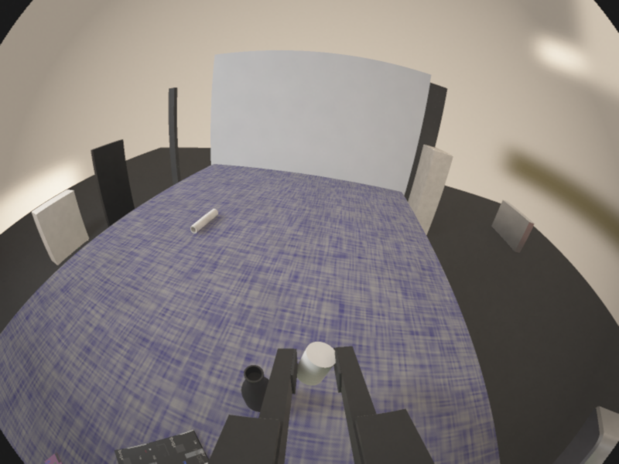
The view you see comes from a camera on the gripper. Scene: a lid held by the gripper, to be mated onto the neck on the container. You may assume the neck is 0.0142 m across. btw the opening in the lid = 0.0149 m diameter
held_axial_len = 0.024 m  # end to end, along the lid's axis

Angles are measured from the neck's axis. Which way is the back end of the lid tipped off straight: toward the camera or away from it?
The back end is tipped away from the camera.

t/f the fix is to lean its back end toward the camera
true

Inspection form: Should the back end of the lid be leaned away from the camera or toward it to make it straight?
The back end should be leaned 7° toward the camera.

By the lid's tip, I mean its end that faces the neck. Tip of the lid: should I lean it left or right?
Right.

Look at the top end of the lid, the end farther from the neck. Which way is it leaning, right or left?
Right

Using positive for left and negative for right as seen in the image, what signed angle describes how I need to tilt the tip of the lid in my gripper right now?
-12°

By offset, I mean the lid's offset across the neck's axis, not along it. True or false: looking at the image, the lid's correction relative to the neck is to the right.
False

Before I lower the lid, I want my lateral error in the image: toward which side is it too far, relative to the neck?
The right.

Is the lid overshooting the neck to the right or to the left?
right
